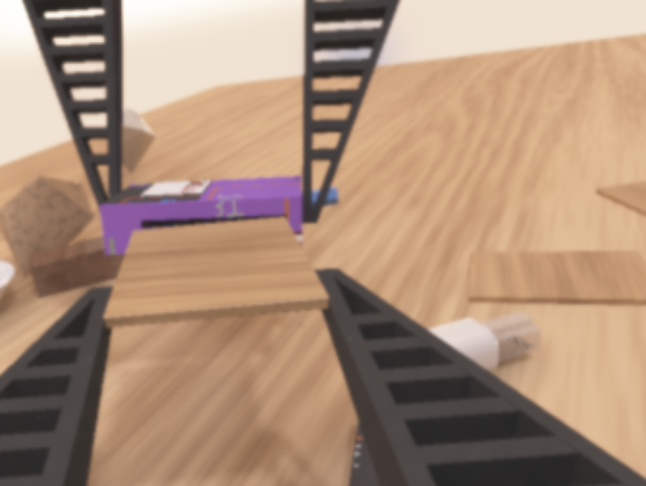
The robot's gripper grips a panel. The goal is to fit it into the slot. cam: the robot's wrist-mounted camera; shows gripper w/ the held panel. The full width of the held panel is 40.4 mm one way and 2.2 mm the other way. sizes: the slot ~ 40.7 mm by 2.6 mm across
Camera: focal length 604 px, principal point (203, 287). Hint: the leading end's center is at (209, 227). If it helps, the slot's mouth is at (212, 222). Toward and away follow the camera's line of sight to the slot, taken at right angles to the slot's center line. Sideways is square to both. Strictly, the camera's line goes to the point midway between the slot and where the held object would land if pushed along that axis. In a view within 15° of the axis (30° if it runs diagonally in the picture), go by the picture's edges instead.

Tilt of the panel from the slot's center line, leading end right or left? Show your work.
Leading end at (209, 227)
50 mm back along its center line: (215, 300)
If it were straight, that would be at (174, 291)
The difference has a component of 39.8 px right
At about 5.3 px/mm, that's 39.8 / 5.3 = 7.5 mm
Its back end leans asin(7.5 / 50) = 9° that way, so its leading end points left
Answer: left

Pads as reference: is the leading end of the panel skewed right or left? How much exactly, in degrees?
0 deg

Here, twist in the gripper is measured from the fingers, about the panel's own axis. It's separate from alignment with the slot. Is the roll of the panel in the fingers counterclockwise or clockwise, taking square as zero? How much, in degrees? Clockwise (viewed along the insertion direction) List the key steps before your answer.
Across its leading end, its midline runs from (133, 234) to (285, 220)
Square in the fingers, that would run from (133, 234) to (285, 221)
So it's rolled about 0°
Answer: 0 deg

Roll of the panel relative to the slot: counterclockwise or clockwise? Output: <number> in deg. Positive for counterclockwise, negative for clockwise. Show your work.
Across its leading end, its midline runs from (133, 234) to (285, 220)
Matched to the slot, that would run from (133, 233) to (285, 221)
So it's rolled about 1° counterclockwise
Answer: 1

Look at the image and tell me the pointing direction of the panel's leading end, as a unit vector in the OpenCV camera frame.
[-0.01, -0.37, 0.93]

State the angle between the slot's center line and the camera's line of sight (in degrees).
15

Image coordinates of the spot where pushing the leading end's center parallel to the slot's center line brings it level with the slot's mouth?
(212, 221)
